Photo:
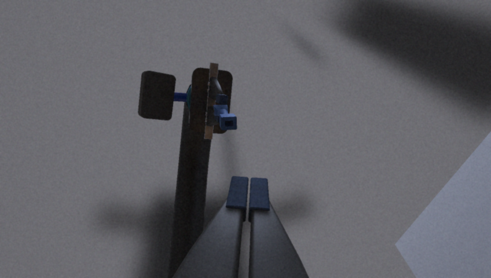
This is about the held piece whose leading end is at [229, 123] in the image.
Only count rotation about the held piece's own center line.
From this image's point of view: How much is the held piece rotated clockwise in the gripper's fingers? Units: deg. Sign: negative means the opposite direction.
-8
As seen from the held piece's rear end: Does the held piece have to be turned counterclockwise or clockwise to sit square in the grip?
Counterclockwise
